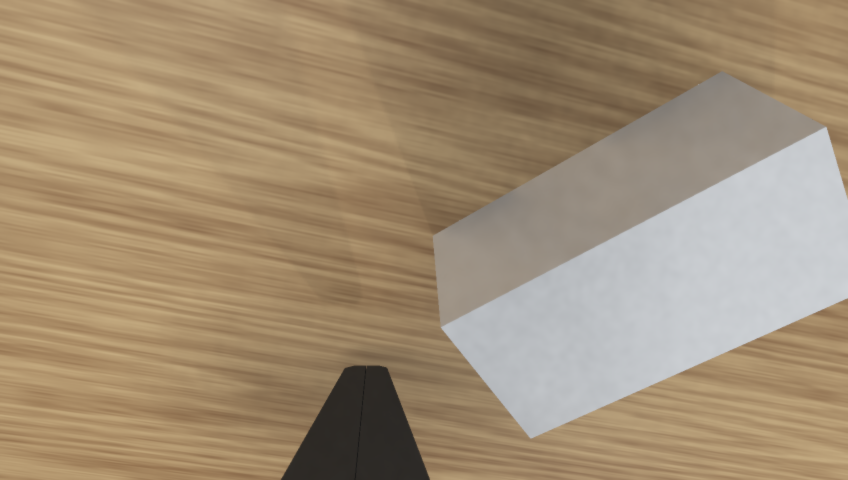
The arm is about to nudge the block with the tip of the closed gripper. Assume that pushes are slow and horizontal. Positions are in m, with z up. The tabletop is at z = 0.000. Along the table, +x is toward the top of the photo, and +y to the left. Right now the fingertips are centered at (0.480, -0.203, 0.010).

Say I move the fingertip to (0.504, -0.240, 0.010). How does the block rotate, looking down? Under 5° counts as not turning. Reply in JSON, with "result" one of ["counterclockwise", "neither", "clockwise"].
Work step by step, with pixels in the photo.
The push goes from (366, 370) to (517, 291).
In the photo, it goes mostly right.
The center of mass is at (624, 258). Projected to the push's height, it's at (613, 240).
The push's line passes through the center of mass.
Pushing right, through the center of mass, slides it with almost no turn.
Answer: {"result": "neither"}
